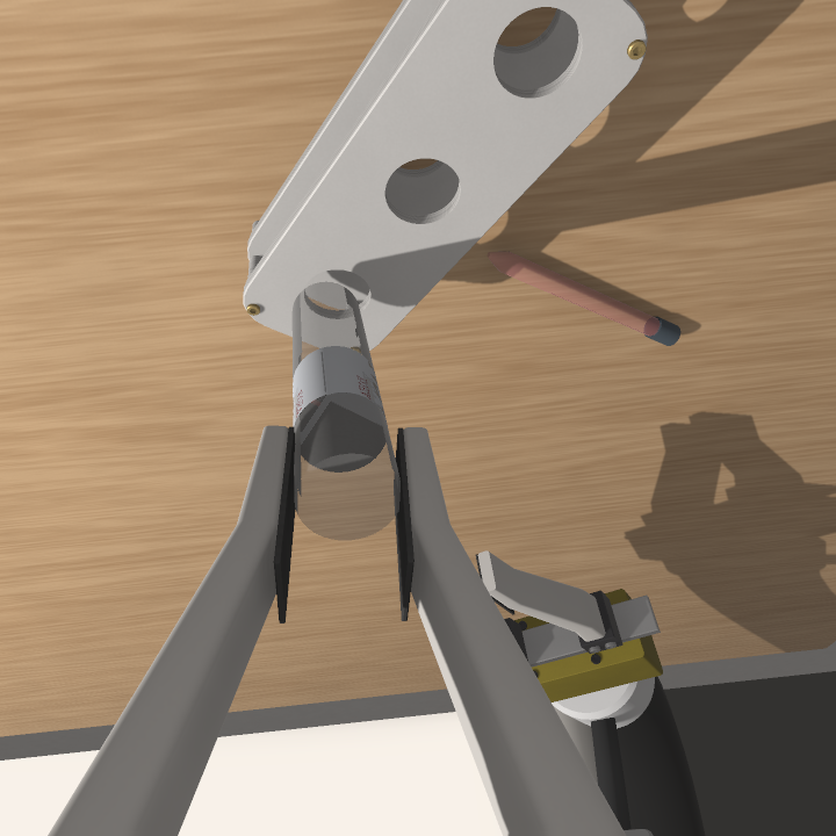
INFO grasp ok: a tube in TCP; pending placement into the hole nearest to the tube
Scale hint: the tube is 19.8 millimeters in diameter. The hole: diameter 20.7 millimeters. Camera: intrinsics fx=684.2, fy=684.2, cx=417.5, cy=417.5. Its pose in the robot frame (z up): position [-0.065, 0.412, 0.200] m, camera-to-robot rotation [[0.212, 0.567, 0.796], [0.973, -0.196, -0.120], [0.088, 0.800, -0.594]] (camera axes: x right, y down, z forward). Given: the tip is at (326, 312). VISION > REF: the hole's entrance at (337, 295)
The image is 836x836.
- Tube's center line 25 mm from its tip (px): (330, 348)
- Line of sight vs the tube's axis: 21.9°
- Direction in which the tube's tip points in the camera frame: [-0.16, -0.51, 0.85]
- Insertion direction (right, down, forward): [-0.09, -0.80, 0.59]
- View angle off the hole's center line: 43.0°
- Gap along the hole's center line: 12.4 mm
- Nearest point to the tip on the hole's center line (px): (338, 324)
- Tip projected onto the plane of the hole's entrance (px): (325, 284)

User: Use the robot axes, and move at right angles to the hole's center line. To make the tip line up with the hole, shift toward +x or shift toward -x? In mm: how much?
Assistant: 5.5 mm +x

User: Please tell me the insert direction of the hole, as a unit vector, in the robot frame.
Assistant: [0.00, 0.00, -1.00]

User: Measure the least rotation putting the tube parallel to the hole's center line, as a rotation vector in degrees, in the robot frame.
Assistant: [9, 21, 0]

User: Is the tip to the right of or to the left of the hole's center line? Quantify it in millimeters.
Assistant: 3.5 mm left

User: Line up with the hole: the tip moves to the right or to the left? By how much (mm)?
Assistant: 3.5 mm right

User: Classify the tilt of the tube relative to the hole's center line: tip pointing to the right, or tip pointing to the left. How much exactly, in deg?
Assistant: 2.7° left

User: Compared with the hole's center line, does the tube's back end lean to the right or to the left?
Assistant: Right

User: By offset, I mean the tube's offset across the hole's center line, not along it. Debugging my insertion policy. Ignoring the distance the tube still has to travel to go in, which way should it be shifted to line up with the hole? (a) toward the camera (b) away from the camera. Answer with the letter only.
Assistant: b

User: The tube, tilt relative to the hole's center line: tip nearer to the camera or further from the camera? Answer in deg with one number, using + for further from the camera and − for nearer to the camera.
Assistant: 22.6

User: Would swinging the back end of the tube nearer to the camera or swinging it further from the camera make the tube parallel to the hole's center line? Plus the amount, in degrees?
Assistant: 22.6° further
